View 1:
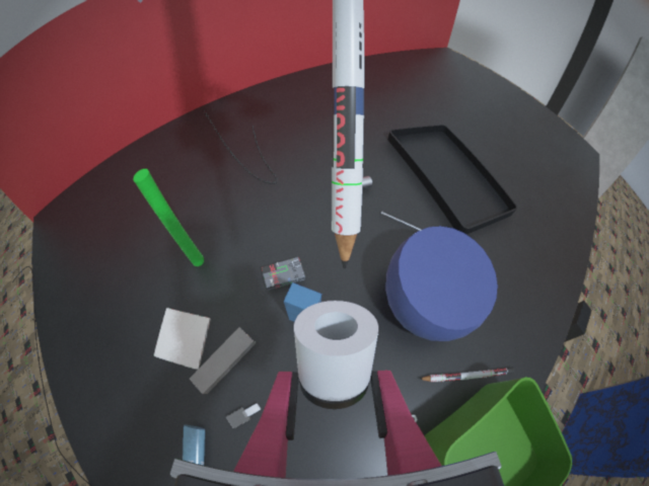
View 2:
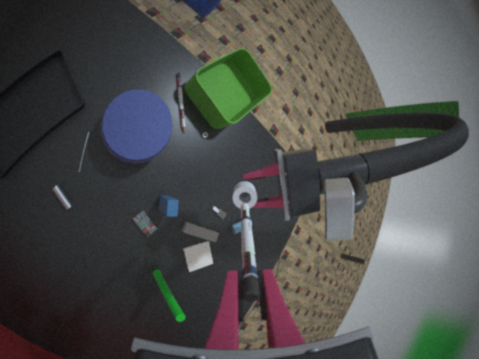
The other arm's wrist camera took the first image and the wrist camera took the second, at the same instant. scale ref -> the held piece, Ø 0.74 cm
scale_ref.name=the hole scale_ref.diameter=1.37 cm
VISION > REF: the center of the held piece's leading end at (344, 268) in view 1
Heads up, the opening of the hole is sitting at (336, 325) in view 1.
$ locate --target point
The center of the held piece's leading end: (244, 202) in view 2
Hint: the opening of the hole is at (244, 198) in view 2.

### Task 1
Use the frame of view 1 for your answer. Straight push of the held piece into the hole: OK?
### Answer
Yes. It's lined up and straight, so push it straight in.
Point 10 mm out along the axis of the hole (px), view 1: (337, 299)
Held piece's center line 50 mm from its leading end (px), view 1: (348, 76)
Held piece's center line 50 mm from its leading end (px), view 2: (246, 224)
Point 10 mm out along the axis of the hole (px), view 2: (245, 201)
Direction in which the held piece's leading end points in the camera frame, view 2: [0.00, -0.22, 0.98]
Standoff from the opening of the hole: 20.2 mm
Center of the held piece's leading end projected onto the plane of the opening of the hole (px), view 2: (243, 196)
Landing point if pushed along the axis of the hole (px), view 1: (342, 323)
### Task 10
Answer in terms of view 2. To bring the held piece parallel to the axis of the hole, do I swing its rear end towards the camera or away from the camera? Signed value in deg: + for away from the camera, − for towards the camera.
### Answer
0
